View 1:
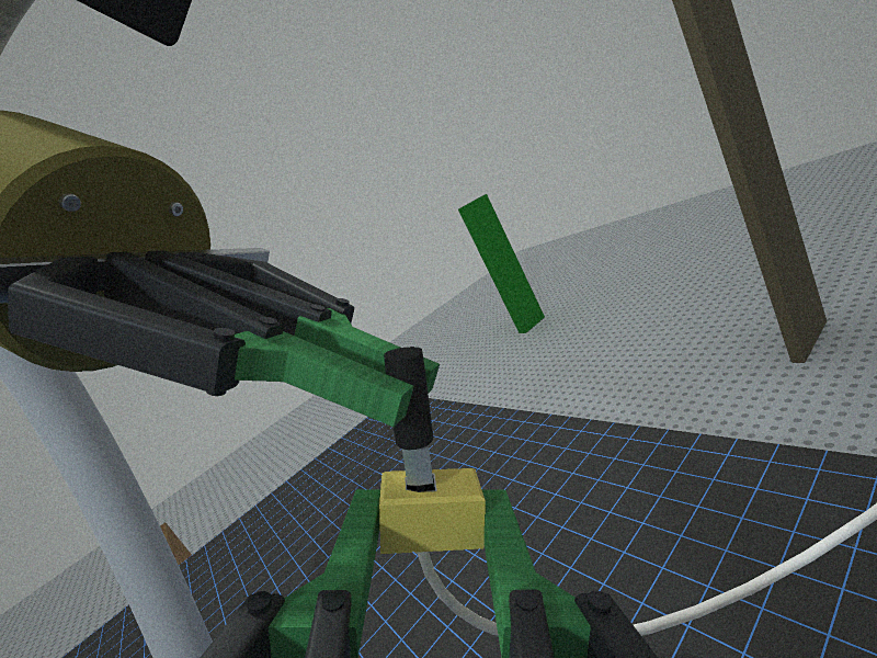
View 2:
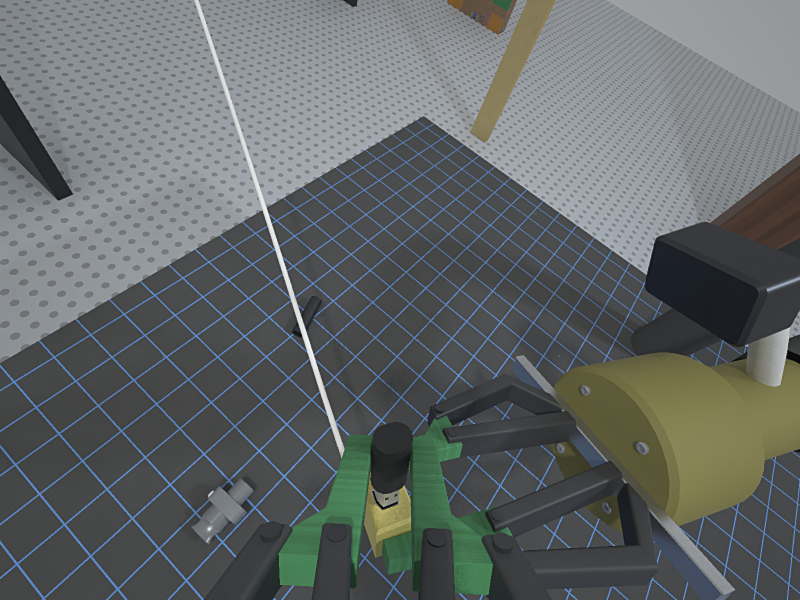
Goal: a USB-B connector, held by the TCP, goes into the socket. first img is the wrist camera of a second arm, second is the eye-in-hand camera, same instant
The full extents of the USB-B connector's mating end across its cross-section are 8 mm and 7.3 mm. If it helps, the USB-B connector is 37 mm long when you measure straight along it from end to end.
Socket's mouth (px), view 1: [420, 482]
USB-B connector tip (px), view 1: [419, 478]
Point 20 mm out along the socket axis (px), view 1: [420, 417]
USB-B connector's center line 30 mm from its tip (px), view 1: [406, 378]
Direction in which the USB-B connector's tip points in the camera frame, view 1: [0.11, 0.97, 0.20]
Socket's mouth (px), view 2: [386, 496]
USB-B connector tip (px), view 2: [386, 495]
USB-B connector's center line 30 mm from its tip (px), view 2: [391, 450]
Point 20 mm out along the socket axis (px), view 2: [387, 462]
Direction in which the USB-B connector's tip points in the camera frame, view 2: [-0.07, 0.78, 0.62]
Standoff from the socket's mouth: 1.5 mm
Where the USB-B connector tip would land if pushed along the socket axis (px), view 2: [386, 497]
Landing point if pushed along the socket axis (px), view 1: [419, 482]
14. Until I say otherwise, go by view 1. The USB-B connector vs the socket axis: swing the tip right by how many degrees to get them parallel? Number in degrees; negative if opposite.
-7
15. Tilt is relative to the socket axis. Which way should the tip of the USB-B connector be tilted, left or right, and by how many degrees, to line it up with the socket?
Left, 7 degrees
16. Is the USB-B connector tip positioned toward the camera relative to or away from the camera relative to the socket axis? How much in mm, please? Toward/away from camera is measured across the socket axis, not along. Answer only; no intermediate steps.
Toward, 0.1 mm
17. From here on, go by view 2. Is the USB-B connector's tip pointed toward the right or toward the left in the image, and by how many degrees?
Toward the left, 2°
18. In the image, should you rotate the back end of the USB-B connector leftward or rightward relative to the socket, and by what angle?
Leftward, 2°
